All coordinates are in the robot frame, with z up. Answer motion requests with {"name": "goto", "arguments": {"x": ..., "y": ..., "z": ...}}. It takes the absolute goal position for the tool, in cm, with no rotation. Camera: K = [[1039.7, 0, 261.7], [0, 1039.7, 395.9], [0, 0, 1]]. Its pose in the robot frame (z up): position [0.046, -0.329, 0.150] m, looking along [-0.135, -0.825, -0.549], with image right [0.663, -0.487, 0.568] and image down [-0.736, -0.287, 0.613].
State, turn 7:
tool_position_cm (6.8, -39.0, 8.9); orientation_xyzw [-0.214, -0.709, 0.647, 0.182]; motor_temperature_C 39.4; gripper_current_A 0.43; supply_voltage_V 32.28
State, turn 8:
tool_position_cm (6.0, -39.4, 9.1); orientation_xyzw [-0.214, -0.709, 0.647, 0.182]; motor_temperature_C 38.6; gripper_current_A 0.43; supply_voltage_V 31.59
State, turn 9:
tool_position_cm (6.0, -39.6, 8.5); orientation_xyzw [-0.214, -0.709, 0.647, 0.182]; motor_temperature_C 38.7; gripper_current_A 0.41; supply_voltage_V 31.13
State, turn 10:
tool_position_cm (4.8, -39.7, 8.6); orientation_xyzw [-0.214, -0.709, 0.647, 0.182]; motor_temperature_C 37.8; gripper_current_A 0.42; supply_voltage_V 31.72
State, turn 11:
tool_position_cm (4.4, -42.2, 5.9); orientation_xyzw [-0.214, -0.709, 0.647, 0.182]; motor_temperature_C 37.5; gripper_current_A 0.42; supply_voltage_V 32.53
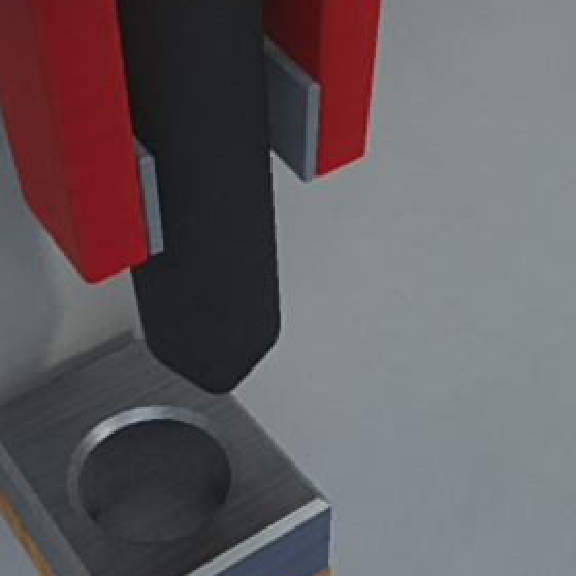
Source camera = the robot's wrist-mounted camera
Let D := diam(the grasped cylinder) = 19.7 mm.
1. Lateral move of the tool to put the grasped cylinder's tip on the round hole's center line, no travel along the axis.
{"name": "goto", "arguments": {"x": 3.3, "y": -41.5, "z": 5.9}}
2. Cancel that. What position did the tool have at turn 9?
(6.0, -39.6, 8.5)
